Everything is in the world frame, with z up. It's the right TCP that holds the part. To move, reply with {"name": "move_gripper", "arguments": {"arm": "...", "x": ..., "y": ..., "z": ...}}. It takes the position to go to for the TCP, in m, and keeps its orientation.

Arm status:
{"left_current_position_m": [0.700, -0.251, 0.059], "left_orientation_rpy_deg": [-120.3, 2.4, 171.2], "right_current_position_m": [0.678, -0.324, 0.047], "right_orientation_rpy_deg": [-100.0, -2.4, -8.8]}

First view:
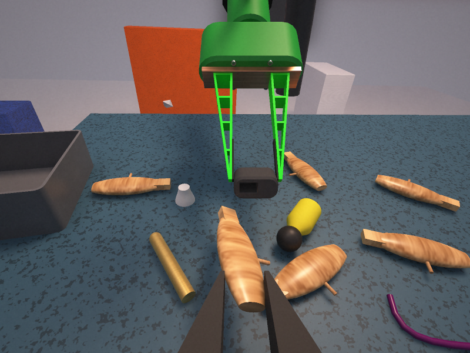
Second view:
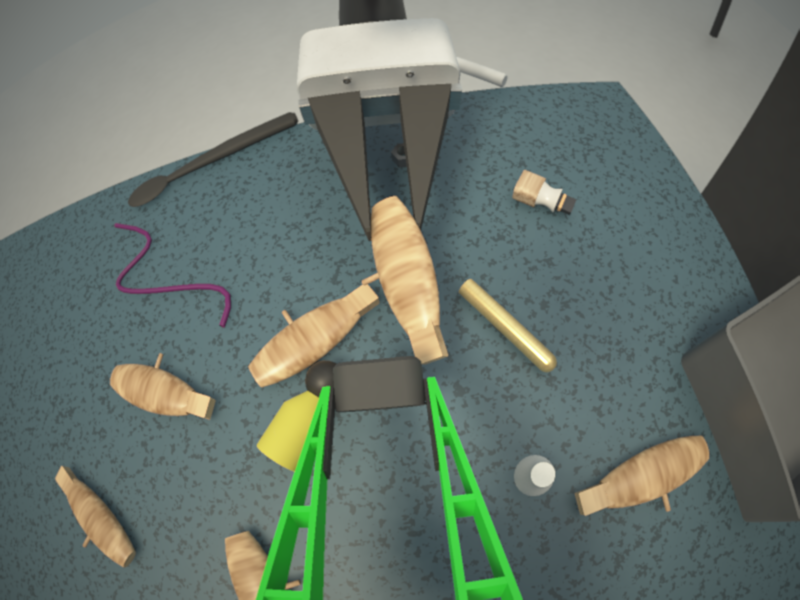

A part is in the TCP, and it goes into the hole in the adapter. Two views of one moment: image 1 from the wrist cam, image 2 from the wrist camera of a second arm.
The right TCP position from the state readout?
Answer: [0.678, -0.324, 0.047]
